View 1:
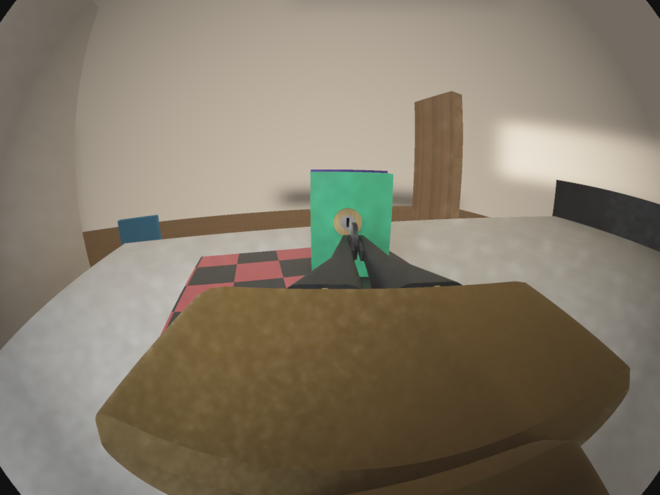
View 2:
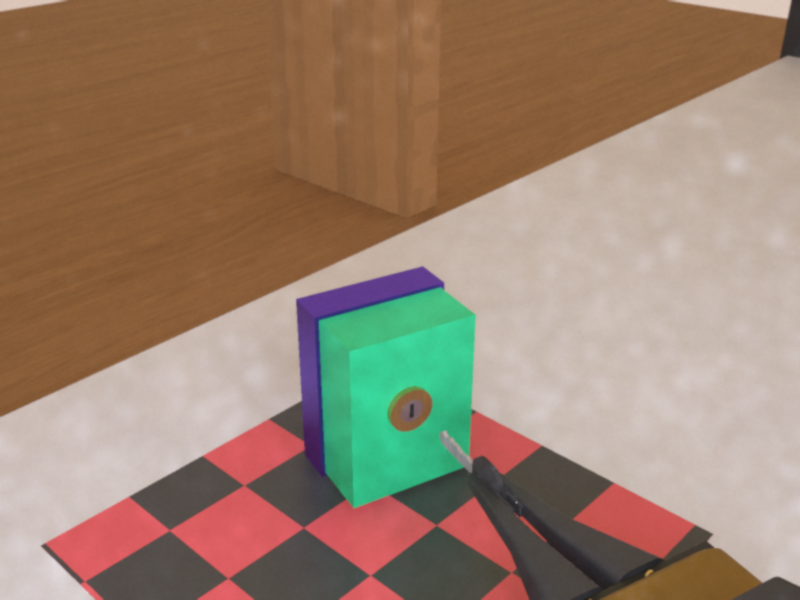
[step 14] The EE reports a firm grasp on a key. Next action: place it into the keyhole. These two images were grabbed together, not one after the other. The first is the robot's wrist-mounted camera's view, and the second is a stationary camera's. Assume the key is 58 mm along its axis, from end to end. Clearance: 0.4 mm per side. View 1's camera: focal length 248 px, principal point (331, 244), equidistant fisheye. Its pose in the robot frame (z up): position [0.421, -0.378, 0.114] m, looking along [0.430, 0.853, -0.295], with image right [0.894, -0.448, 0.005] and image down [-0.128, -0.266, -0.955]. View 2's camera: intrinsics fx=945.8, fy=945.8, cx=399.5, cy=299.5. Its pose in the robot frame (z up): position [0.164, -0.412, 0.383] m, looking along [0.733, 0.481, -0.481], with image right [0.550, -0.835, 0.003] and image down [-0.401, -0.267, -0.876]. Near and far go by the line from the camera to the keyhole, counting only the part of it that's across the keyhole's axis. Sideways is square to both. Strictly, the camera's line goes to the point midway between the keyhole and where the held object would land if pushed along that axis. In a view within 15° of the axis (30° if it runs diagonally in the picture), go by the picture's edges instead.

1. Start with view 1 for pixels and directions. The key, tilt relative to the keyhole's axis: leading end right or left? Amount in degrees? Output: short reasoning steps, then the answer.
Leading end at (350, 225)
50 mm back along its center line: (354, 242)
If it were straight, that would be at (355, 242)
The difference has a component of 0.9 px left
At about 1.5 px/mm, that's 0.9 / 1.5 = 0.6 mm
Its rear end leans asin(0.6 / 50) = 1° that way, so its leading end points right
=> right, 1°
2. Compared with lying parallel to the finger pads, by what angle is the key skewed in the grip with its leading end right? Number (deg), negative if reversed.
+1
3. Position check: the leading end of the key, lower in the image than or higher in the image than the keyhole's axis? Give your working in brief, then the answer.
Leading end at (350, 225), keyhole at (347, 222)
Gap along the axis ≈ 32.0 mm
Pushed straight in, it lands at (347, 218)
Its miss has a component of 4.1 px up in the image
Scale that way ≈ 0.99 px/mm
Offset = 4.1 / 0.99 = 4.1 mm
=> higher
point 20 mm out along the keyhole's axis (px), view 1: (349, 227)
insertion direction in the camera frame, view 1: [0.00, -0.29, 0.96]
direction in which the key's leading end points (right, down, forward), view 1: [0.02, -0.30, 0.95]
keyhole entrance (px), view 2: (411, 410)
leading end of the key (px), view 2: (441, 434)
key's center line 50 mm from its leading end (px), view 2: (492, 486)
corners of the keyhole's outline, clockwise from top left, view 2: (409, 404), (414, 403), (413, 416), (409, 418)
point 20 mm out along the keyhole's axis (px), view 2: (429, 428)
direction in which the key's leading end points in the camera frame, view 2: [-0.49, -0.43, 0.76]
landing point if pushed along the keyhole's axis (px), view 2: (411, 404)
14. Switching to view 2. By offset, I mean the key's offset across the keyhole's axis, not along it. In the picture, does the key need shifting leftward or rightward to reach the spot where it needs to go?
It needs shifting leftward.
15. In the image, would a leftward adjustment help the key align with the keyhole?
Yes
